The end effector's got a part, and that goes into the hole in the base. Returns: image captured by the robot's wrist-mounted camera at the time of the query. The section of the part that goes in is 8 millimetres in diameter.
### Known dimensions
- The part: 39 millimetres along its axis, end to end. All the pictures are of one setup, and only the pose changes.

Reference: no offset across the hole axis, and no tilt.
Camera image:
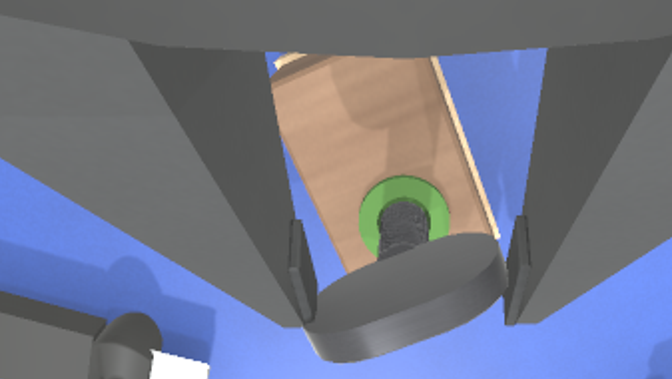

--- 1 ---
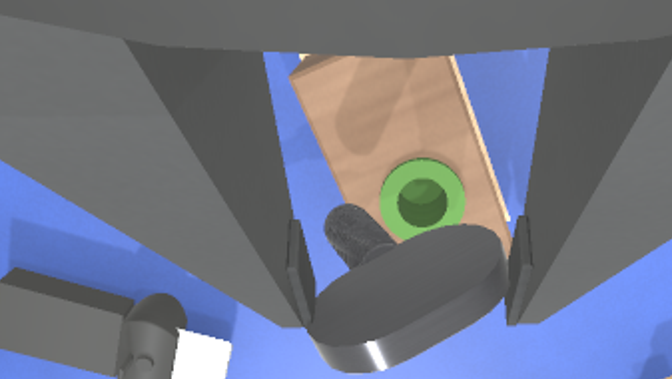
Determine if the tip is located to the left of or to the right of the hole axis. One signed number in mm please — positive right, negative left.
-12.6
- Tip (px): (346, 226)

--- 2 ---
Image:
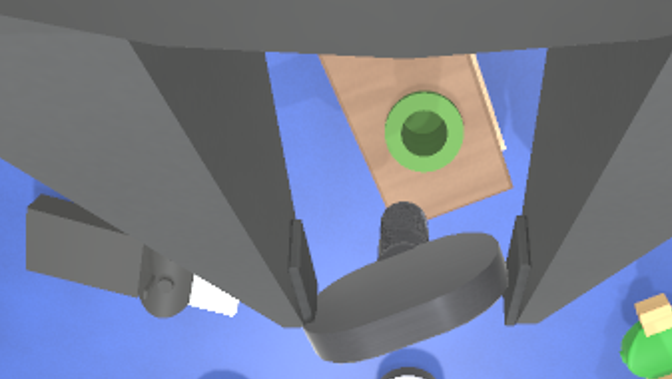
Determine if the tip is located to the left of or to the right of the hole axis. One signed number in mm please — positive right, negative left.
-4.3
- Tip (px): (404, 223)

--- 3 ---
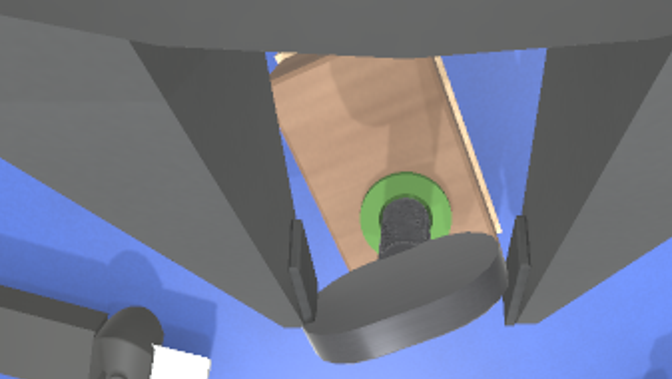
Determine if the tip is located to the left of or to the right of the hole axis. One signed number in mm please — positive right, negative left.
0.0
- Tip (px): (405, 219)

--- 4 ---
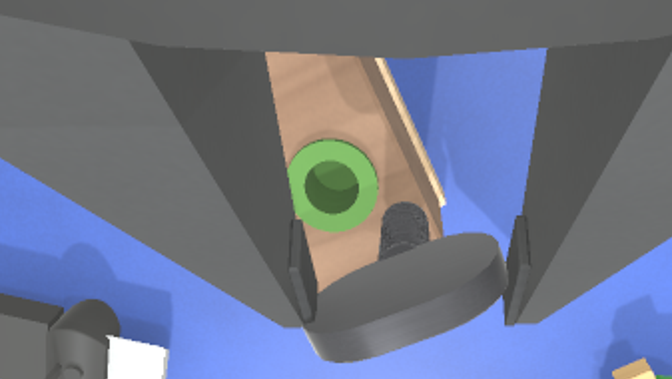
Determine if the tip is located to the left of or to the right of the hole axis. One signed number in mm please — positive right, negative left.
+12.8
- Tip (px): (405, 223)
